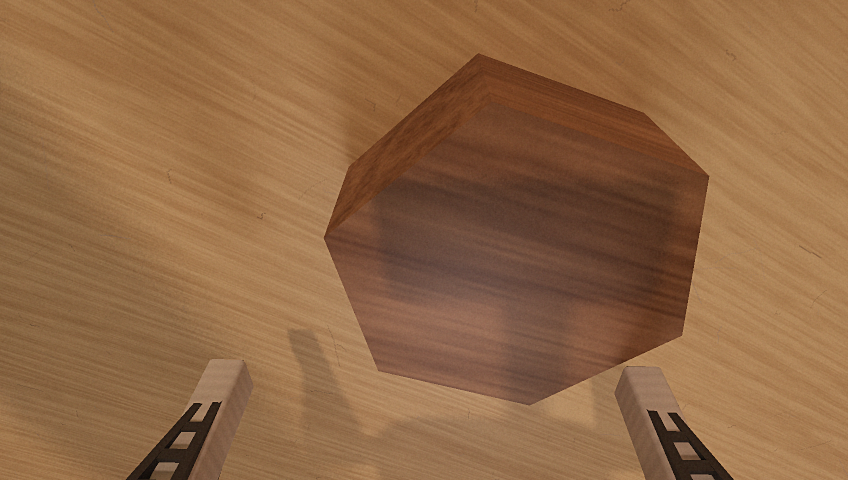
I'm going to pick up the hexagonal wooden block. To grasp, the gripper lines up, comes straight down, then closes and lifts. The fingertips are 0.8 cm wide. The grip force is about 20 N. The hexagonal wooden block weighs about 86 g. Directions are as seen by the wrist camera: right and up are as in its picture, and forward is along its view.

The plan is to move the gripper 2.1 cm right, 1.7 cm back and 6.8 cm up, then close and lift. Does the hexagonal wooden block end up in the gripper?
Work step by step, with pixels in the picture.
Open fingertips: (320, 75) and (755, 76)
Their height above the table: 0.8 cm
Way in: clear.
The fingers overlap it by 2.4 cm from their tips.
They meet a corner or a slope.
That's too steep for friction to hold.
Answer: No.

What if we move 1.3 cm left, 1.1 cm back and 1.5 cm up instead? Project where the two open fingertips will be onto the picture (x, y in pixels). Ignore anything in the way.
(170, 319) and (578, 326)

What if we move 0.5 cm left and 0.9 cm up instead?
(228, 335) and (596, 341)
